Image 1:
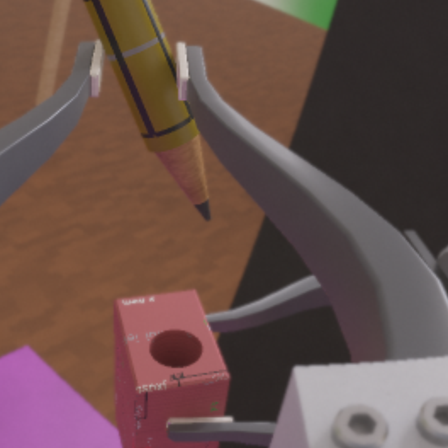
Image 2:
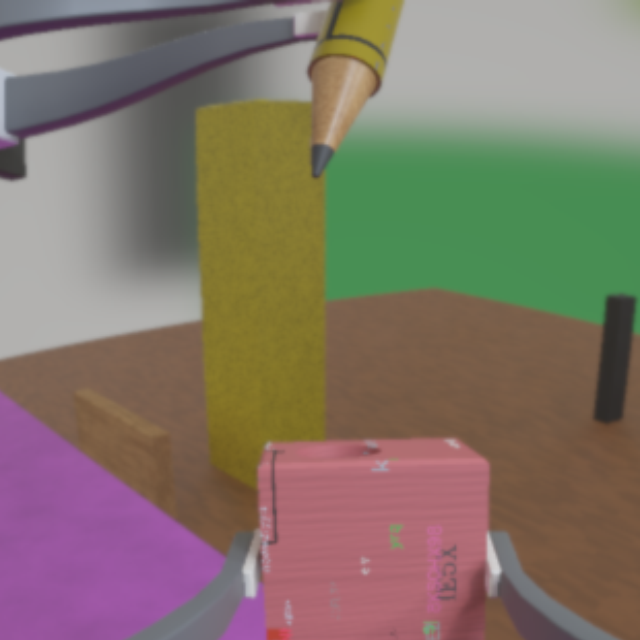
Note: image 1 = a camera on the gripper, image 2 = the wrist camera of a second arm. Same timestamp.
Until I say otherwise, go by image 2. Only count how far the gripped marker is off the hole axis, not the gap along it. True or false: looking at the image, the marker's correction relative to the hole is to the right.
True

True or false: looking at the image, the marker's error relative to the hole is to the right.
False

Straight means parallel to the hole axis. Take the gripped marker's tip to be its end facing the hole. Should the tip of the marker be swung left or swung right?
It should be swung right.

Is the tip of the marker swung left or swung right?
It's swung left.

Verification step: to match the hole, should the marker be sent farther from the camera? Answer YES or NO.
YES

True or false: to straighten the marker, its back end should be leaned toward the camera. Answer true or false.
true

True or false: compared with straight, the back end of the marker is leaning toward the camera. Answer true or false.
false
